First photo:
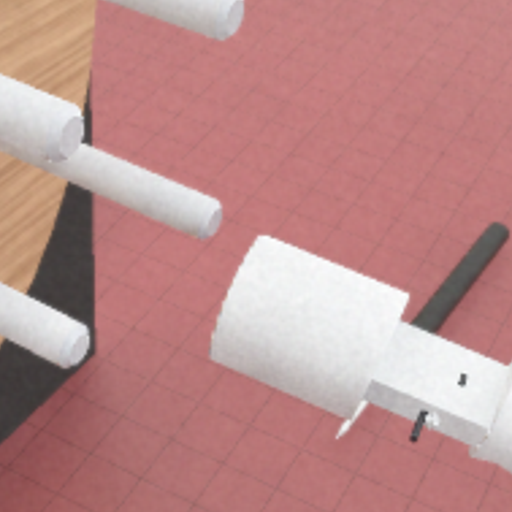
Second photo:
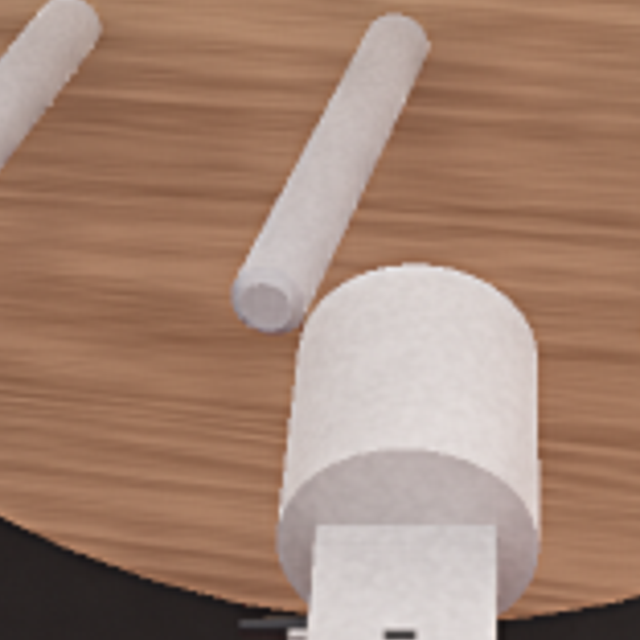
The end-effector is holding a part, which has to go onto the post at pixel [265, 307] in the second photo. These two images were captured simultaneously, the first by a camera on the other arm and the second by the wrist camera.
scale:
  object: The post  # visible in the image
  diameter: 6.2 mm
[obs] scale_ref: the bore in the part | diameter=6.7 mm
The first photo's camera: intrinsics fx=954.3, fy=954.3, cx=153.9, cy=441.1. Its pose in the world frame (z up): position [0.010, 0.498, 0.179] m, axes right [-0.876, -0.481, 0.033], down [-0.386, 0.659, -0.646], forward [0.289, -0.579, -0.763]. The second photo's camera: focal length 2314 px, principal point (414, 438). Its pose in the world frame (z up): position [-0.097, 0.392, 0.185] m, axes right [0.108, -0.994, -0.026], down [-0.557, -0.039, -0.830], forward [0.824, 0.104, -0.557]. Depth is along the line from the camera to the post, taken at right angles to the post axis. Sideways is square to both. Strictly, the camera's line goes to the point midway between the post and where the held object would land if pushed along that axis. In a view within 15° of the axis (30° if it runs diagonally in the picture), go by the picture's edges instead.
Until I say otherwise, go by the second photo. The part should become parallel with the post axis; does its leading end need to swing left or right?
right
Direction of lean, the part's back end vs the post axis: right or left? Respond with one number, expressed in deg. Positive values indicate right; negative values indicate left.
+11
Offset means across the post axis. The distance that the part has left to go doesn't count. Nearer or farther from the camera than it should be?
nearer
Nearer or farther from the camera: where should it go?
farther
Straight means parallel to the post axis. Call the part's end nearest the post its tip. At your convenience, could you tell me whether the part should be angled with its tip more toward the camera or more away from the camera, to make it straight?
Away
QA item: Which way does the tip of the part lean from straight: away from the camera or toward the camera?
The tip leans 3° toward the camera.
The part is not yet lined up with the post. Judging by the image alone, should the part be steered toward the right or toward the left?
Toward the left
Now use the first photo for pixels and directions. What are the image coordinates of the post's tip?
(79, 349)
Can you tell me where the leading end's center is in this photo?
(236, 297)
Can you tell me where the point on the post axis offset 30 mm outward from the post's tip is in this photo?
(281, 453)
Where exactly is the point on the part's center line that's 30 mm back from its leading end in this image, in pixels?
(455, 390)
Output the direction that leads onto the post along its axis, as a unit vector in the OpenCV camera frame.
[-0.83, -0.45, 0.34]
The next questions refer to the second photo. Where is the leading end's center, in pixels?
(417, 358)
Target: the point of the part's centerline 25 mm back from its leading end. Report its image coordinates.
(404, 602)
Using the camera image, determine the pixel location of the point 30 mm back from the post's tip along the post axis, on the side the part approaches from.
(156, 526)
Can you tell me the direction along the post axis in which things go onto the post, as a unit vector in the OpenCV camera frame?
[0.20, -0.55, 0.81]
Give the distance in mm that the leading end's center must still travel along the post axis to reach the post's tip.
14 mm
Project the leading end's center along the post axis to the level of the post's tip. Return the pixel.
(453, 264)
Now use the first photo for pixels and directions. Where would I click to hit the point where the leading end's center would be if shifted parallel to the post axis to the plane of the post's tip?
(147, 256)
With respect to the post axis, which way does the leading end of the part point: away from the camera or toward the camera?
toward
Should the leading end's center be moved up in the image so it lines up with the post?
no
